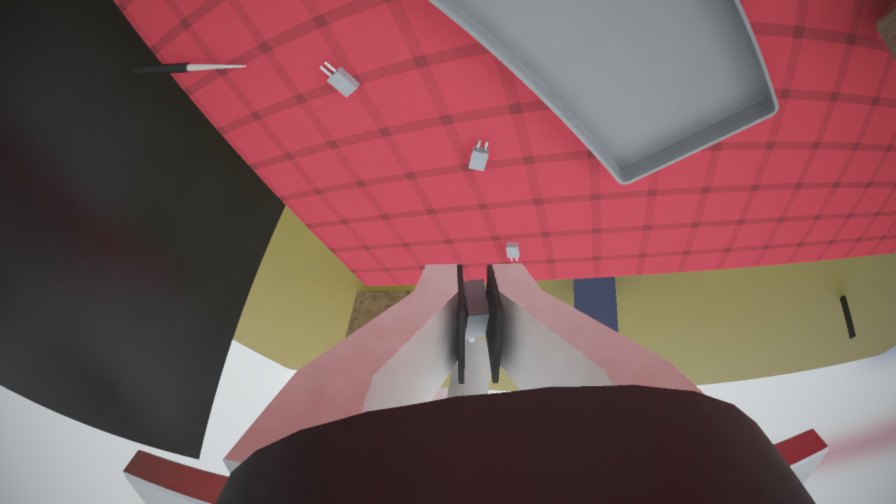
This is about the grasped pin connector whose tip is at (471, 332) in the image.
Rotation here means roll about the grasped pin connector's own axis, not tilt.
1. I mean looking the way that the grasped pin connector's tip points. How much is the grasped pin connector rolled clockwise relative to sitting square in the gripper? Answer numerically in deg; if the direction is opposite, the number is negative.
-7
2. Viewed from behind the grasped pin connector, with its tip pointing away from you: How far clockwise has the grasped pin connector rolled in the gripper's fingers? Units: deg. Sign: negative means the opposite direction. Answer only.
-7
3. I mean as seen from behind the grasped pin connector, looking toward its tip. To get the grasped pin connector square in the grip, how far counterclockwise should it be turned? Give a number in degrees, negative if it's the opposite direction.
-7
